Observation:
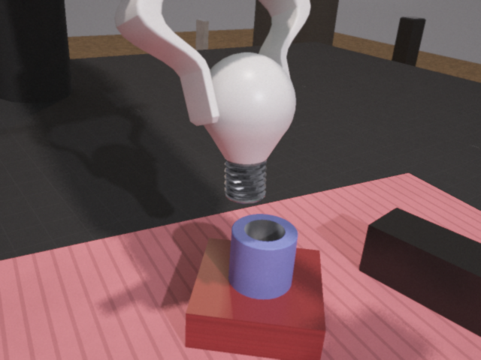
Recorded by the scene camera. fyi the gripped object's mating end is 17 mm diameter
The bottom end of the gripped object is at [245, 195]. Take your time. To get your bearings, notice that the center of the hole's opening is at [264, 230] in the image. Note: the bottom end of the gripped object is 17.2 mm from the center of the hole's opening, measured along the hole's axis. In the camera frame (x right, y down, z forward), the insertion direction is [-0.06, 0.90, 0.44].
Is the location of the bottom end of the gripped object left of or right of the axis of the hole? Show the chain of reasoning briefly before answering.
Leading end at [245, 195], hole at [264, 230]
Gap along the axis ≈ 17.2 mm
Pushed straight in, it lands at [242, 231]
Its miss has a component of 22.4 px left
Scale that way ≈ 2.35 px/mm
Offset = 22.4 / 2.35 = 9.5 mm
Answer: left
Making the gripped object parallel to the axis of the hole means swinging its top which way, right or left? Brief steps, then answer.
Leading end at [245, 195]
50 mm back along its center line: [247, 71]
If it were straight, that would be at [254, 73]
The difference has a component of 7.2 px left
At about 2.76 px/mm, that's 7.2 / 2.76 = 2.6 mm
Its top leans asin(2.6 / 50) = 3° that way, so its leading end points right
Answer: right
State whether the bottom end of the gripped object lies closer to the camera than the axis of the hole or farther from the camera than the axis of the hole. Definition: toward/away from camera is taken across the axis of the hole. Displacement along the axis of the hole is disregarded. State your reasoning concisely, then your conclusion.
Leading end at [245, 195], hole at [264, 230]
Gap along the axis ≈ 17.2 mm
Pushed straight in, it lands at [242, 231]
Its miss has a component of 2.9 px closer to the camera
Scale that way ≈ 1.25 px/mm
Offset = 2.9 / 1.25 = 2.3 mm
Answer: closer
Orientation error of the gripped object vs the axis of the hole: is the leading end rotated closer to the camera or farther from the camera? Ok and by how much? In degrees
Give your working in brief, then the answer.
If it were straight, the gripped object would be seen about 62° from end-on
It's seen about 64° from end-on
Its top leans 64 - 62 = 2° farther from the camera, so its leading end points closer to the camera
Answer: closer, 2°
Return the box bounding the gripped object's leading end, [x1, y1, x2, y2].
[226, 187, 263, 203]
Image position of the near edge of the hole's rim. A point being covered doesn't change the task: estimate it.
[264, 241]
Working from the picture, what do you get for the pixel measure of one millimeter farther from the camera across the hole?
1.2
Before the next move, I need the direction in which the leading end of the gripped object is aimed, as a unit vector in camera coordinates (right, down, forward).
[-0.01, 0.92, 0.40]
